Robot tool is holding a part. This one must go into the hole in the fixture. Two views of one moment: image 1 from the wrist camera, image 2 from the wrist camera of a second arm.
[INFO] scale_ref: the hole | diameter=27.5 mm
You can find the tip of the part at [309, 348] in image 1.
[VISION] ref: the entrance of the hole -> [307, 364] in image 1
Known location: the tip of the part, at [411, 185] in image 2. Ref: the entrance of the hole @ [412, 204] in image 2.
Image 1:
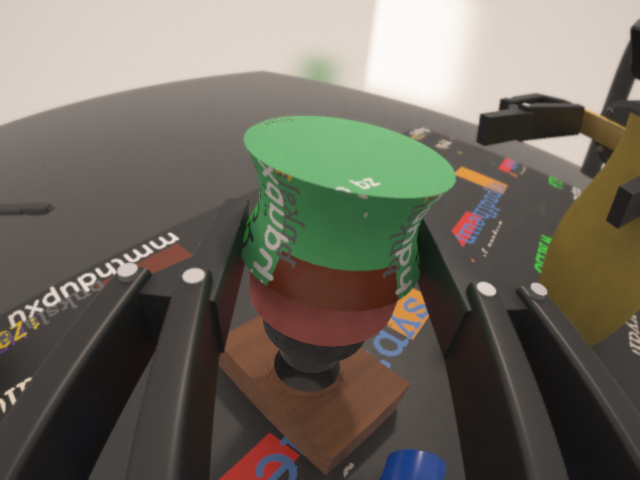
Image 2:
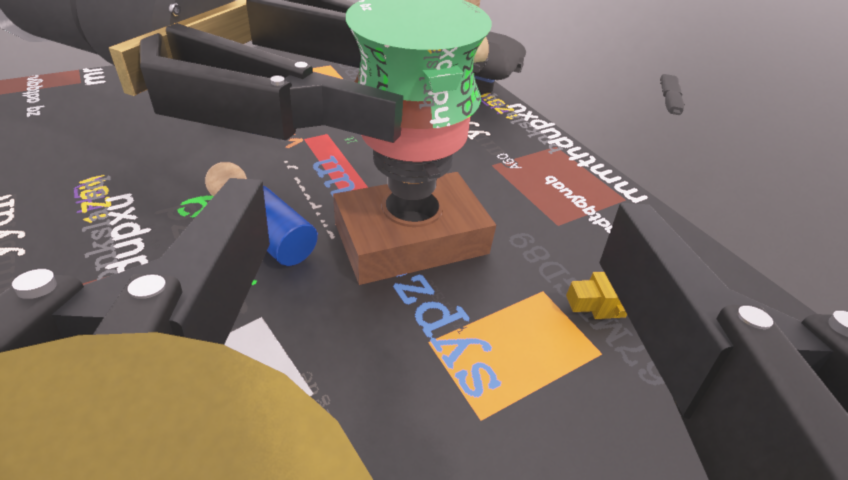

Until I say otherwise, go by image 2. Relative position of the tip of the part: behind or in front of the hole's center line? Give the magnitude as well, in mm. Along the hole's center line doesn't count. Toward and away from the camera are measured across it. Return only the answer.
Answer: Behind, 0.4 mm

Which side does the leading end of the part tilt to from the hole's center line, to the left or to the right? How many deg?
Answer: Right, 1°

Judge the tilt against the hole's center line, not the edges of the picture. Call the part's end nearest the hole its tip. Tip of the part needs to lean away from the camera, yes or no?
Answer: No

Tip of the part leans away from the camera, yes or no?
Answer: Yes
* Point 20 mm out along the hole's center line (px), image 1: [311, 332]
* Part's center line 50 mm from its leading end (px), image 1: [332, 244]
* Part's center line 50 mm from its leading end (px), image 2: [415, 92]
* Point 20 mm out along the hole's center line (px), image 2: [415, 172]
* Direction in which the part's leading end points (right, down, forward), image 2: [-0.05, 0.70, 0.71]
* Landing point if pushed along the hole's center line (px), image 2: [410, 203]
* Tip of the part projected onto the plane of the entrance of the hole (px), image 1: [307, 366]
